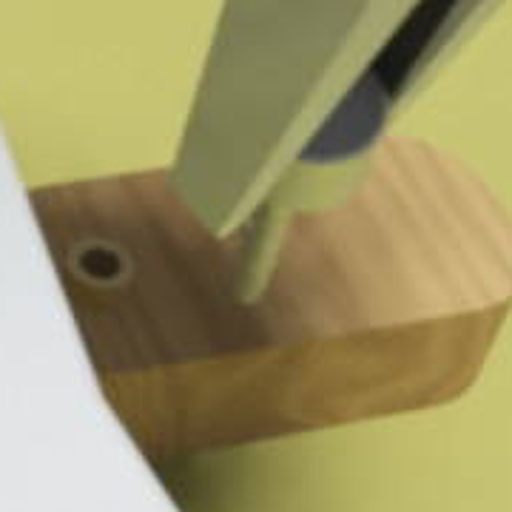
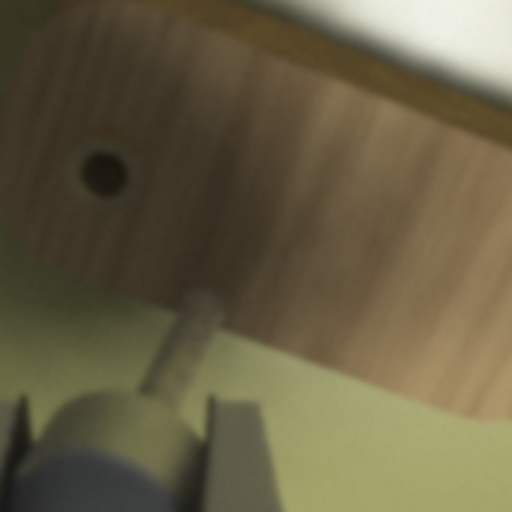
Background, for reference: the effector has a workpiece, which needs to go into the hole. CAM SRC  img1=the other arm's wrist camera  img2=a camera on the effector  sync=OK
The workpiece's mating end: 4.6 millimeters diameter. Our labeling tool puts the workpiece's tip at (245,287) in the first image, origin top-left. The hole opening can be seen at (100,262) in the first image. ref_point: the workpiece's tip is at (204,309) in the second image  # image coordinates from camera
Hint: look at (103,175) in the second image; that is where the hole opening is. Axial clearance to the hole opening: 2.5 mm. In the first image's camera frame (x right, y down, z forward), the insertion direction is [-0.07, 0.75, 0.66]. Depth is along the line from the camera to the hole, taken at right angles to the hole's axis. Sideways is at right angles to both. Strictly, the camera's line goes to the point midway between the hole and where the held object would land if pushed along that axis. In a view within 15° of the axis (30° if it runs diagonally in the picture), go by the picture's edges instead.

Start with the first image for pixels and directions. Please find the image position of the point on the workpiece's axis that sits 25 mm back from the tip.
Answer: (284,175)

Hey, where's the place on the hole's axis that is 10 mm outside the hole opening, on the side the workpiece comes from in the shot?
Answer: (114,207)

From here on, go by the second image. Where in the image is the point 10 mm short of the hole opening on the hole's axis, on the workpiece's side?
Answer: (91,205)

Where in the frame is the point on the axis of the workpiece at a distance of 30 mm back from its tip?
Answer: (127,462)

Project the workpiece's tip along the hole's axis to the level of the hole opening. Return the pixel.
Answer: (205,300)

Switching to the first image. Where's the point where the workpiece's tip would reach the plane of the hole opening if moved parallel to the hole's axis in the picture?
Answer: (240,300)

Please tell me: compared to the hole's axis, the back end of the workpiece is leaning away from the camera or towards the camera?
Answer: Towards

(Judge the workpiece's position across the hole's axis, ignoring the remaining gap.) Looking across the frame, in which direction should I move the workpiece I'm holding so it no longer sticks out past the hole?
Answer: To the left.

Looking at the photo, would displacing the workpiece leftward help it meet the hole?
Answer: Yes

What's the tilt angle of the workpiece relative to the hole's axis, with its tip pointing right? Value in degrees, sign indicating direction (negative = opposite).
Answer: 0
